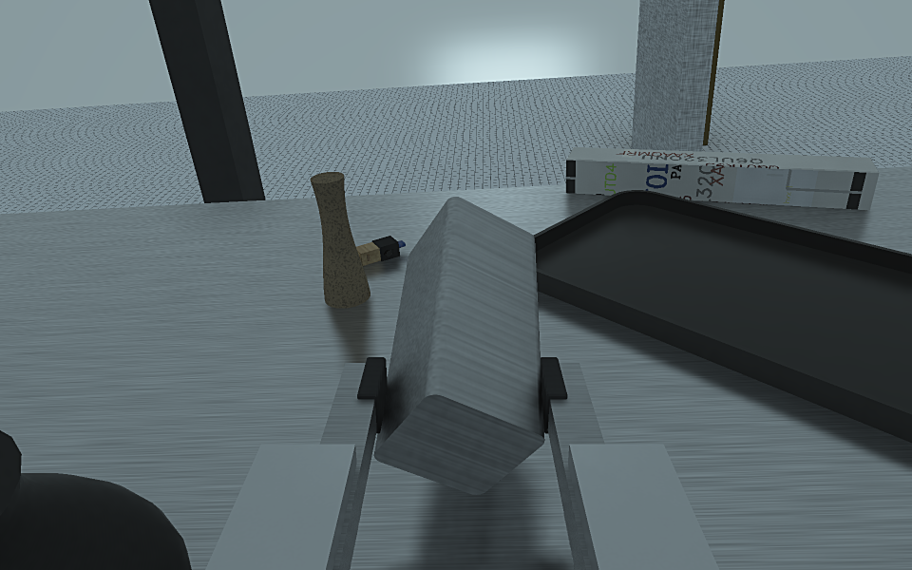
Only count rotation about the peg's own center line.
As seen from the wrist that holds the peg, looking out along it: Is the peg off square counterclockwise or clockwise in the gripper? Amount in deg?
clockwise, 30°
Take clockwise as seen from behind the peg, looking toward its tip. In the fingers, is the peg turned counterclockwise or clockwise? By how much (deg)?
clockwise, 30°
